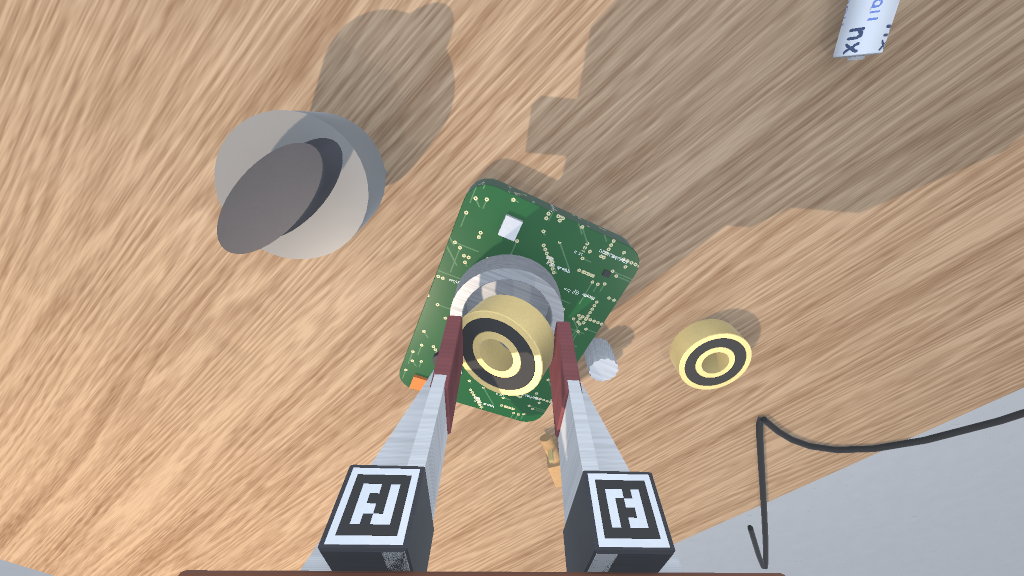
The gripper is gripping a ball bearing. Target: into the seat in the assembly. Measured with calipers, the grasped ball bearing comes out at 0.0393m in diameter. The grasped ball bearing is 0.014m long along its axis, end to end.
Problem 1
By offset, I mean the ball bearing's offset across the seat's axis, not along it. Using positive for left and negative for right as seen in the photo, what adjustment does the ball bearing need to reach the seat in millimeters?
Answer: +2 mm
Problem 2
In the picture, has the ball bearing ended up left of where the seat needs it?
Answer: No
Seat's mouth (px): (507, 319)
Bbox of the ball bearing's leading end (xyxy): [471, 294, 555, 374]
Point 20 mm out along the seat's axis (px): (506, 347)
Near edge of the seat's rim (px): (508, 280)
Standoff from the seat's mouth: 11 mm
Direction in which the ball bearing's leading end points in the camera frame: [0.41, -0.41, 0.82]
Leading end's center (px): (511, 336)
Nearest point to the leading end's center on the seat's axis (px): (506, 334)
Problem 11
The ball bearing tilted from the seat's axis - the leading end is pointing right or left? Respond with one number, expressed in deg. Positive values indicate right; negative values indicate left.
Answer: 26
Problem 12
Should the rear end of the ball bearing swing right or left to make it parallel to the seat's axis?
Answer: Right
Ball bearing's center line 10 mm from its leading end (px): (500, 349)
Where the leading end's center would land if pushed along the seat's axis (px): (512, 321)
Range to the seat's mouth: 16.0 cm
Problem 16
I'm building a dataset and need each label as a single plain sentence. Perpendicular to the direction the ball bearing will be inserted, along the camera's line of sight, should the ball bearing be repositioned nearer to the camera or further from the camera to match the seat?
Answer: It should be repositioned nearer to the camera.
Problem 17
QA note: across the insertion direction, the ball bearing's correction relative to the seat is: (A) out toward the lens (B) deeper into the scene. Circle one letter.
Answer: A
